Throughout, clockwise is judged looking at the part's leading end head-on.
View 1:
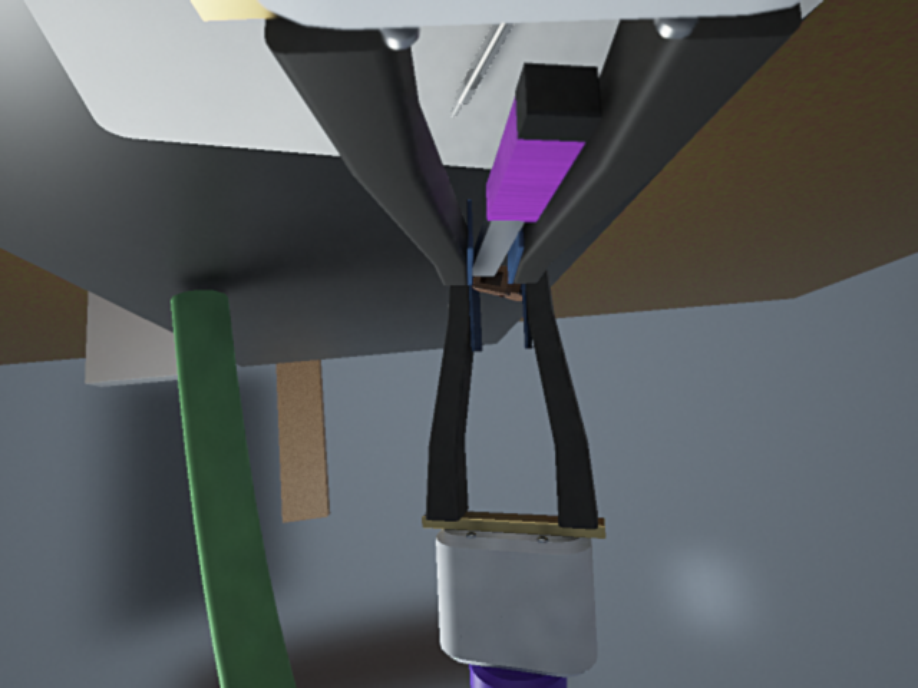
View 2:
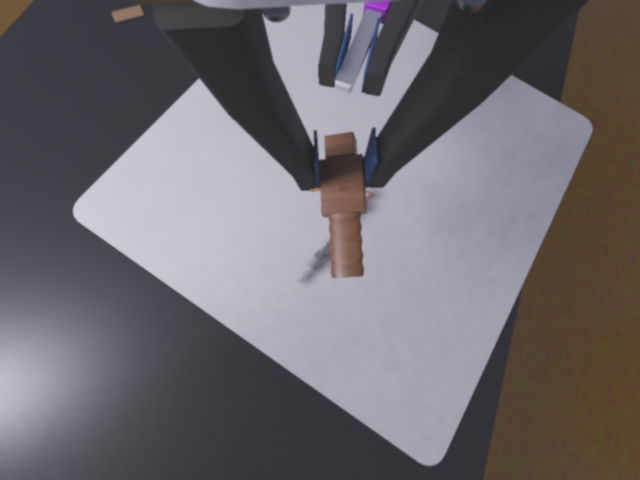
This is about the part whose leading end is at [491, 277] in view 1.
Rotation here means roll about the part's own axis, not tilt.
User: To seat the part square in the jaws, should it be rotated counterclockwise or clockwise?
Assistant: counterclockwise
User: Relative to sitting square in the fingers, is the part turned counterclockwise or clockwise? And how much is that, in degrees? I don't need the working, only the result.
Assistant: clockwise, 14°
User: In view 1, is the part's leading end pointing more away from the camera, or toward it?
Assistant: toward
